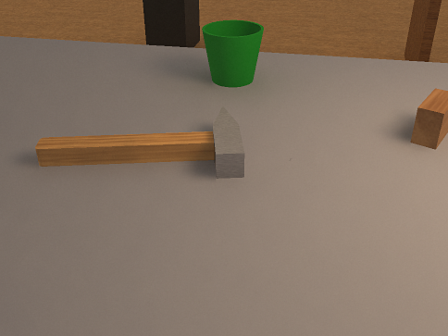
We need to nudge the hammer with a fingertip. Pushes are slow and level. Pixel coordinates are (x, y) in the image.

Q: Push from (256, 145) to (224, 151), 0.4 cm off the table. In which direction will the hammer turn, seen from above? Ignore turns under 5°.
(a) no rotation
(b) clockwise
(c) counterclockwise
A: a
